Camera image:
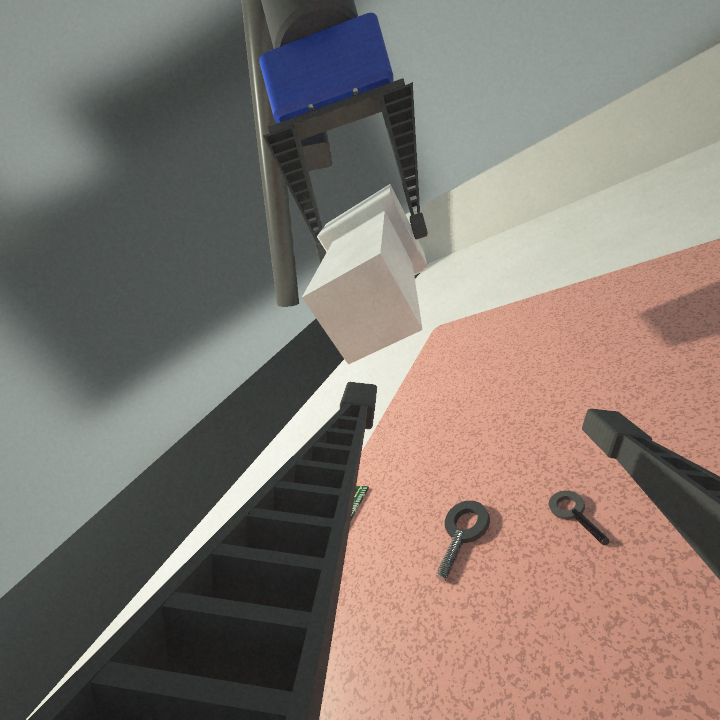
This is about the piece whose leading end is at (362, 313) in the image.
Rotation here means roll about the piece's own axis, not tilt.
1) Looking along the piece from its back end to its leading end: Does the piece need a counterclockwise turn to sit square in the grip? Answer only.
Yes
